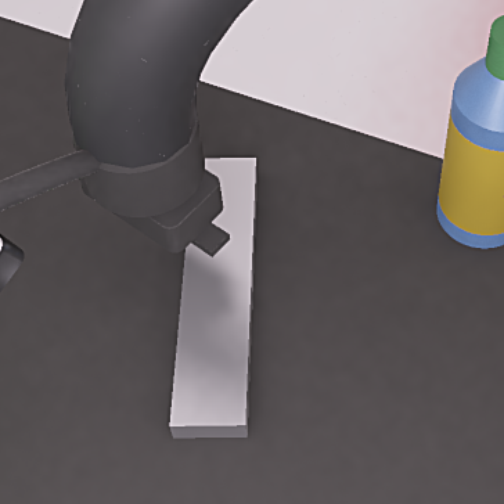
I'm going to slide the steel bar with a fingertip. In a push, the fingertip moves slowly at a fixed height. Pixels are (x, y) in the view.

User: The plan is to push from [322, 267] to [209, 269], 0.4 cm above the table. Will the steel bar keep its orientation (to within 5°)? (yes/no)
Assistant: no
